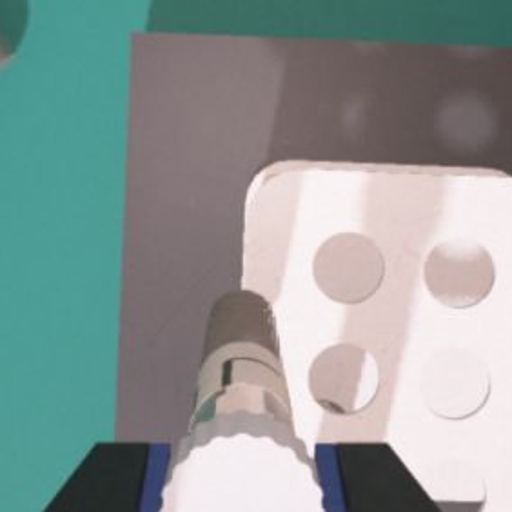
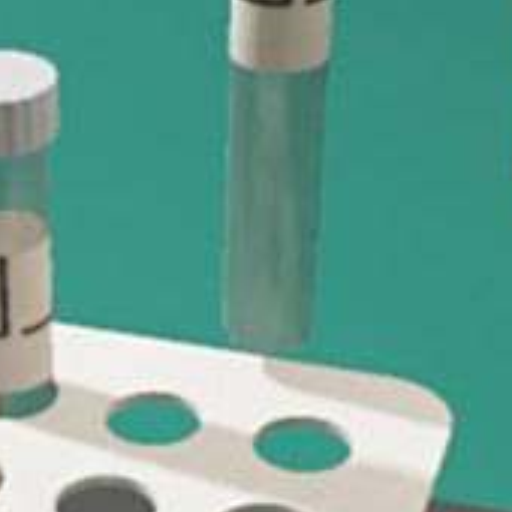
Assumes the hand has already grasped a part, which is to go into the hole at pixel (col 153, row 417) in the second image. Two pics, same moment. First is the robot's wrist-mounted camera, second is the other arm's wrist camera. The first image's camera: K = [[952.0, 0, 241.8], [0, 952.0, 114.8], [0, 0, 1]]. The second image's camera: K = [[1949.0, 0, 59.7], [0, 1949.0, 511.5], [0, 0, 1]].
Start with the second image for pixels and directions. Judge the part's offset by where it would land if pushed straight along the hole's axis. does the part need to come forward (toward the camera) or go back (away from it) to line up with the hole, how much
forward, 14.5 mm
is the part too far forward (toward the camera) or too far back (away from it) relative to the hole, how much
too far back, 14.5 mm
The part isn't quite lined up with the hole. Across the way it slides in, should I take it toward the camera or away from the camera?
toward
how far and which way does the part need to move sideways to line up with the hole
13.9 mm left
